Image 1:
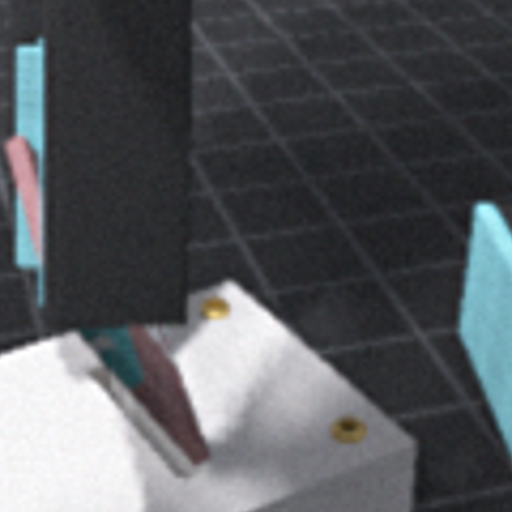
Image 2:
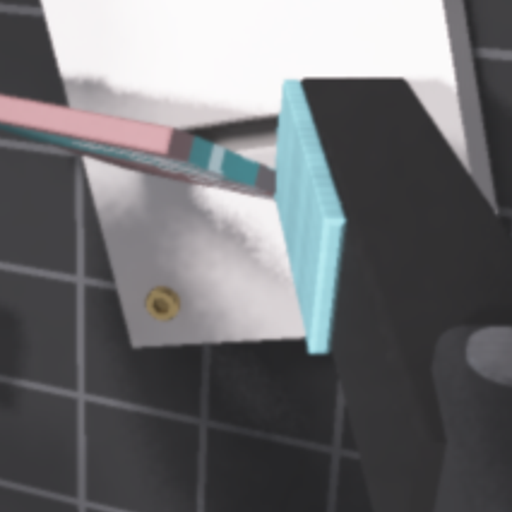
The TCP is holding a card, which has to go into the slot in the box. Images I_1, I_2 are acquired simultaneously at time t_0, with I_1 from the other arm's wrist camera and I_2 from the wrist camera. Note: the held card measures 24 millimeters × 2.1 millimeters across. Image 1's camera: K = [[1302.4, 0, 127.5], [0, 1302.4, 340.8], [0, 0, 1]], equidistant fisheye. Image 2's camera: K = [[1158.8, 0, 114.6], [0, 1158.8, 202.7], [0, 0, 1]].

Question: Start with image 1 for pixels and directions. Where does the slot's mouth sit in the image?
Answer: (143, 414)

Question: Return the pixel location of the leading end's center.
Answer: (175, 382)

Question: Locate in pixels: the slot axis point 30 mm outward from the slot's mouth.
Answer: (125, 183)

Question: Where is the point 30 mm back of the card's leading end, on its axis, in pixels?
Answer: (44, 224)

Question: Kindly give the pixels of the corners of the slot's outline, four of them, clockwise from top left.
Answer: (85, 367), (108, 359), (208, 468), (182, 478)

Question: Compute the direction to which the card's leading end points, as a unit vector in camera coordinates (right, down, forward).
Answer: [0.45, 0.53, 0.72]

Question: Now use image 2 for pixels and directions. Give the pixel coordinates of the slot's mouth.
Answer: (260, 134)

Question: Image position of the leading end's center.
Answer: (222, 179)

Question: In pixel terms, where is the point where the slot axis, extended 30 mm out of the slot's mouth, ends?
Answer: (165, 239)

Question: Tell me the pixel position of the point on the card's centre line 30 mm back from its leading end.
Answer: (56, 120)

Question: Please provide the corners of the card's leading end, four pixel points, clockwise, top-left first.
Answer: (129, 150), (331, 191), (326, 212), (124, 169)

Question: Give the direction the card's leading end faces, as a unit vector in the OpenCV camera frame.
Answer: [0.53, 0.14, 0.84]

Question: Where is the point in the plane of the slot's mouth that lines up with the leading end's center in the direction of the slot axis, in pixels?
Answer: (237, 163)

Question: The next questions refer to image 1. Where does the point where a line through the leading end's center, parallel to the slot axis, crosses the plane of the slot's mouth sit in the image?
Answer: (177, 421)

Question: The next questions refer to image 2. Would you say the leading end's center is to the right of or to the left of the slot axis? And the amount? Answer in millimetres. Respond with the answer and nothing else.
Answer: left, 2.4 mm

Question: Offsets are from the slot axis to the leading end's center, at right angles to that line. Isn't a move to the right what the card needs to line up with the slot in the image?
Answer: Yes

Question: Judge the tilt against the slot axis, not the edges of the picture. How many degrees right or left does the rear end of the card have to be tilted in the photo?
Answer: 12.8° right.

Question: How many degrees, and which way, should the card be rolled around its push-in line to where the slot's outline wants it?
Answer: 16.8° counterclockwise.

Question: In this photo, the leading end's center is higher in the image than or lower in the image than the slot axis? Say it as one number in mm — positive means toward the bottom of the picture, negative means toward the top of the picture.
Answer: 3.6

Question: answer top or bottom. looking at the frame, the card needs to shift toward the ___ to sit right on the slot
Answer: top

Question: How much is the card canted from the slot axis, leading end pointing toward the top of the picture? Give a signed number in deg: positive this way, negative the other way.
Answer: -26.2

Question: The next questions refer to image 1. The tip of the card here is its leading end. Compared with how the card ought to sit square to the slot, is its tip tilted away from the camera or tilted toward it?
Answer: Away from the camera

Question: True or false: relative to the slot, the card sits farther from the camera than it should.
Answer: False

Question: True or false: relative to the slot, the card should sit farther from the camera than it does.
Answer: True
